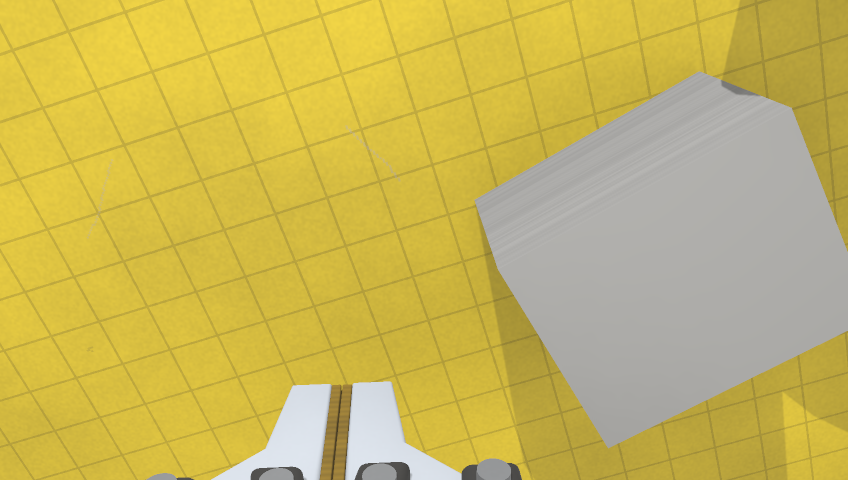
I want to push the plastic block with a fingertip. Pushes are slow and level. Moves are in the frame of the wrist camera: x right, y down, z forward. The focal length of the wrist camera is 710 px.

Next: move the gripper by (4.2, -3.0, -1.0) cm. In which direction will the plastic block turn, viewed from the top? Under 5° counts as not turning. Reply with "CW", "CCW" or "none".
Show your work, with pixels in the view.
The push goes from (345, 426) to (608, 256).
In the view, it goes mostly right.
The center of mass is at (655, 253). Projected to the push's height, it's at (659, 258).
The push's line passes above the center of mass.
Pushing right, above the center of mass, turns it clockwise.
Answer: CW
